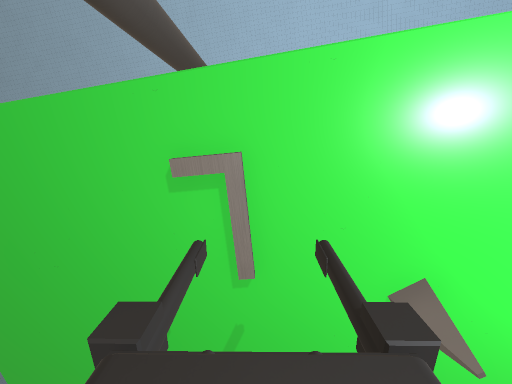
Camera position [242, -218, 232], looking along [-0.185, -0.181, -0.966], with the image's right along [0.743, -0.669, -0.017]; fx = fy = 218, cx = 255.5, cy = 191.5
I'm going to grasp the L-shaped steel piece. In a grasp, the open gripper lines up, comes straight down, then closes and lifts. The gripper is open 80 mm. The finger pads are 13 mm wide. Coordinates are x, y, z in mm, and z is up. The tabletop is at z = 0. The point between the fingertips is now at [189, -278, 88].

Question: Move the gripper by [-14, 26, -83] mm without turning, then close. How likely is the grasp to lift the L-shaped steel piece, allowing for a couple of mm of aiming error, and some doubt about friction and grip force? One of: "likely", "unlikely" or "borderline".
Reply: likely

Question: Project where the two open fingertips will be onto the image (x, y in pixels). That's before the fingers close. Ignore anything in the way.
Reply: [198, 200] and [271, 200]
